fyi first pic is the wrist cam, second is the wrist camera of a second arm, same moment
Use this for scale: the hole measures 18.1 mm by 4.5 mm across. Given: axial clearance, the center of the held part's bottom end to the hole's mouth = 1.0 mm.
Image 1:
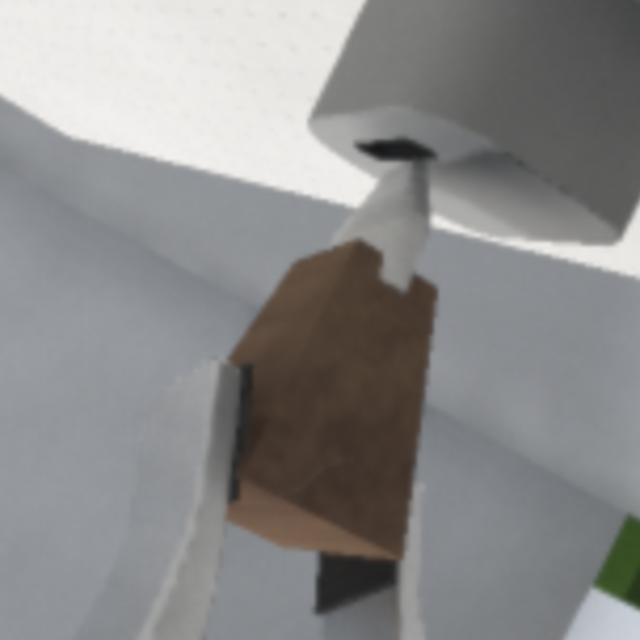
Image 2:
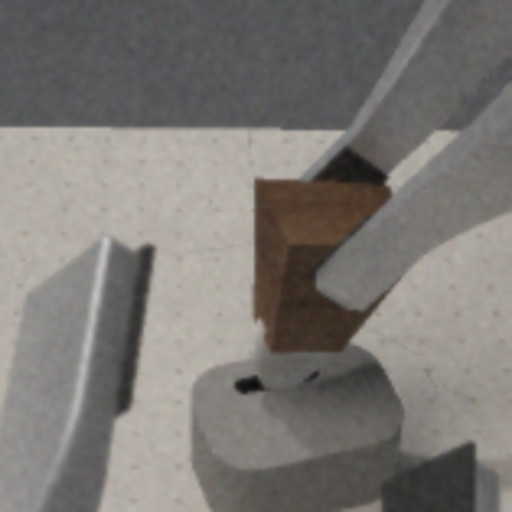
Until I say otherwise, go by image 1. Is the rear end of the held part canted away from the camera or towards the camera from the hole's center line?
Towards

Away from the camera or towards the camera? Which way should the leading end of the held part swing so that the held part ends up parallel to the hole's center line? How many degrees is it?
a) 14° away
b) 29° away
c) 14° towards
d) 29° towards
c

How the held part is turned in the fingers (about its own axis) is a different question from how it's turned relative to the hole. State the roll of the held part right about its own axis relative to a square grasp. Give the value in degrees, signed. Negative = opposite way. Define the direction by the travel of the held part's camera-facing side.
-10

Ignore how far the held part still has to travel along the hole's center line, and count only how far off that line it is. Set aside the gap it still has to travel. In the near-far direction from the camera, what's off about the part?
It's too far from the camera.

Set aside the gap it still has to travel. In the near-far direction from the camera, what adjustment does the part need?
Move it nearer the camera.

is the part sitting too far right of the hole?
yes

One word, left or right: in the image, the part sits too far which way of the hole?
right

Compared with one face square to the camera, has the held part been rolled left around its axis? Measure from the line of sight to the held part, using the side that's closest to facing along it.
No

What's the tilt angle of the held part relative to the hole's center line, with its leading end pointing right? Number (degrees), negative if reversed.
-4
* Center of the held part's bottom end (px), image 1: (406, 169)
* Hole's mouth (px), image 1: (393, 150)
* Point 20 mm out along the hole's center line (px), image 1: (314, 312)
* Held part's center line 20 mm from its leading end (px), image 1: (342, 327)
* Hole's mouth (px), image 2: (276, 379)
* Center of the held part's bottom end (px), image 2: (279, 384)
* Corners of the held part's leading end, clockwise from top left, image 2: (261, 382), (294, 381), (296, 387), (263, 388)
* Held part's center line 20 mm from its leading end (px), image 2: (306, 308)
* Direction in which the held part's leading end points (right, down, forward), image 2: [-0.27, 0.71, 0.65]
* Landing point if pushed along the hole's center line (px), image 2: (278, 388)
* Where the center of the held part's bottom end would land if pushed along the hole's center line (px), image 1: (410, 161)
